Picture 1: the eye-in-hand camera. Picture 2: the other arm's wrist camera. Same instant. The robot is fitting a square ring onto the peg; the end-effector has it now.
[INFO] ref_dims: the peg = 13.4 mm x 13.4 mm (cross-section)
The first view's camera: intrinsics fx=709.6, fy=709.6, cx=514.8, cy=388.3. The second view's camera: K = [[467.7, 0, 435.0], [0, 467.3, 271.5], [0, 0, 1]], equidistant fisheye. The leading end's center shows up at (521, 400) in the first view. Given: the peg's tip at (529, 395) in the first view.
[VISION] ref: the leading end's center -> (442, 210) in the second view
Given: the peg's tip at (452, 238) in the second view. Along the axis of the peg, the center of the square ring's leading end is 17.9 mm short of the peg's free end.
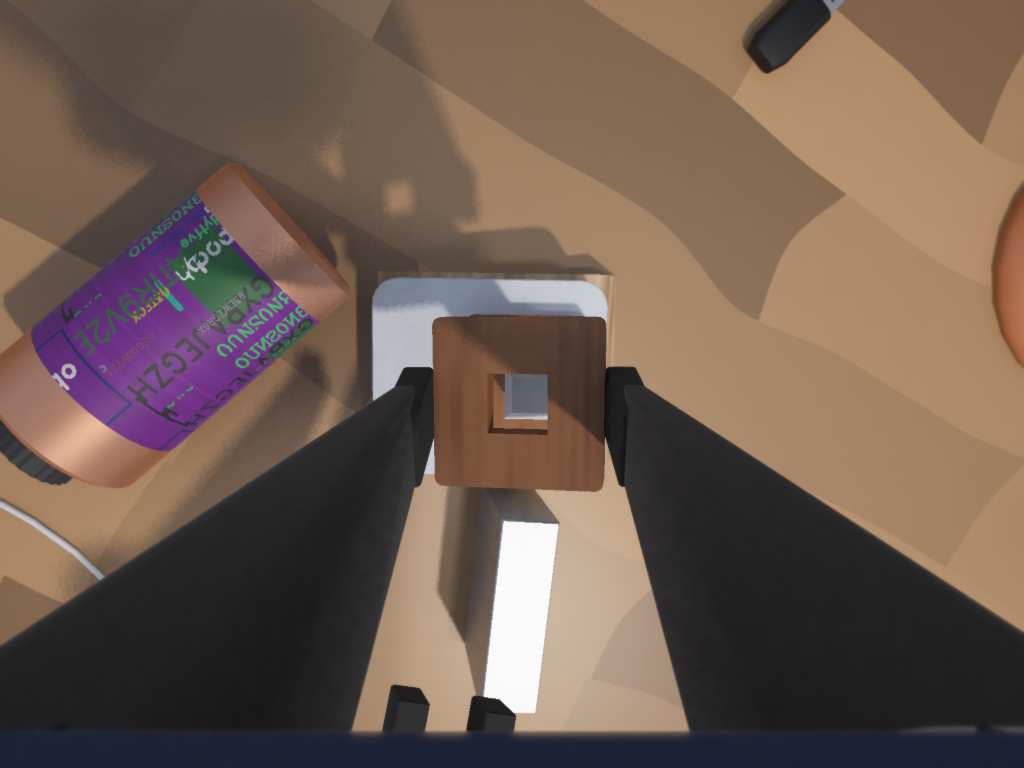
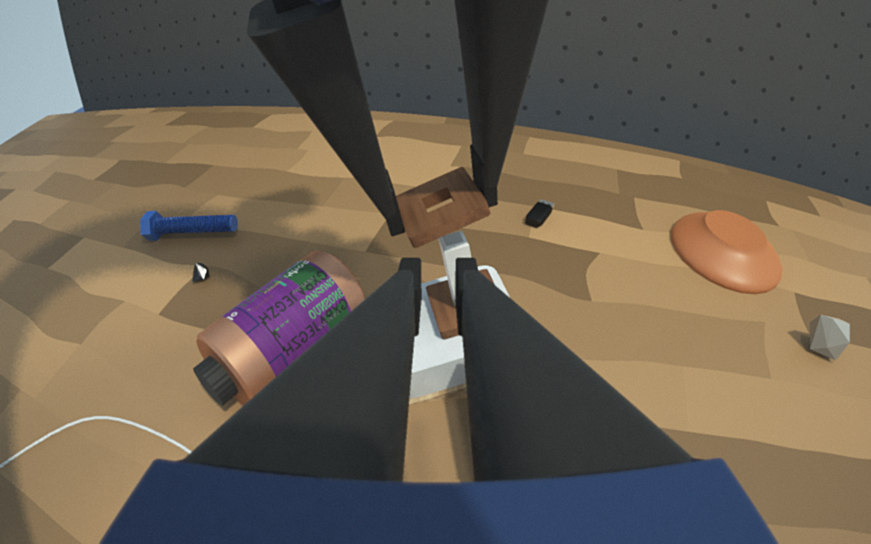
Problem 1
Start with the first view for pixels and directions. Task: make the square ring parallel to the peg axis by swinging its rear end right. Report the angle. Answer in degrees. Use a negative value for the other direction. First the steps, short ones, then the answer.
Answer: Leading end at (521, 400)
10 mm back along its center line: (515, 406)
If it were straight, that would be at (522, 406)
The difference has a component of 7.0 px left
At about 4.41 px/mm, that's 7.0 / 4.41 = 1.6 mm
Its rear end leans asin(1.6 / 10) = 9° that way, so its leading end points right
Answer: 9
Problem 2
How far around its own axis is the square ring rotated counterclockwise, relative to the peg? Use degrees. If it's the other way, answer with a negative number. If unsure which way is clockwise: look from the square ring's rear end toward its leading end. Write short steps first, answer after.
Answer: Across its leading end, its midline runs from (521, 316) to (522, 481)
Matched to the peg, that would run from (523, 316) to (520, 481)
So it's rolled about 1° counterclockwise
Answer: 1
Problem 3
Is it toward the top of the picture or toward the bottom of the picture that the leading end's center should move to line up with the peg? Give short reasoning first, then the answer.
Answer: Leading end at (521, 400), peg at (529, 395)
Gap along the axis ≈ 17.9 mm
Pushed straight on, it lands at (521, 390)
Its miss has a component of 5.3 px toward the top of the picture
Scale that way ≈ 3.73 px/mm
Offset = 5.3 / 3.73 = 1.4 mm
Answer: down
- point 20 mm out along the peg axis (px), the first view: (531, 407)
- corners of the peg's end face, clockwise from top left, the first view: (512, 377), (547, 378), (547, 413), (511, 412)
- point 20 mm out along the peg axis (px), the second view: (446, 207)
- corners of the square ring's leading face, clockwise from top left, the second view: (398, 207), (466, 176), (492, 214), (413, 249)
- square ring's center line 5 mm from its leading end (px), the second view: (438, 202)
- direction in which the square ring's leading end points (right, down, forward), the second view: [0.33, 0.68, 0.65]
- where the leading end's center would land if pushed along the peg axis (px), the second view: (448, 238)
